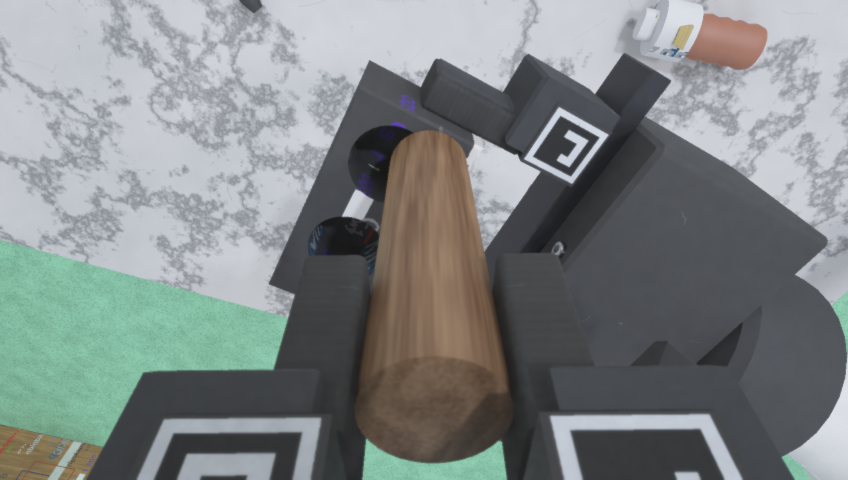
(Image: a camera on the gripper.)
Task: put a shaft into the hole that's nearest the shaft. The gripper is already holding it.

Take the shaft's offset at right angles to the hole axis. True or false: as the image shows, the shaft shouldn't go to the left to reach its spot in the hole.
False
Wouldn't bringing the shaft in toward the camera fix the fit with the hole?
No
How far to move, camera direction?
0.9 mm away from the camera.
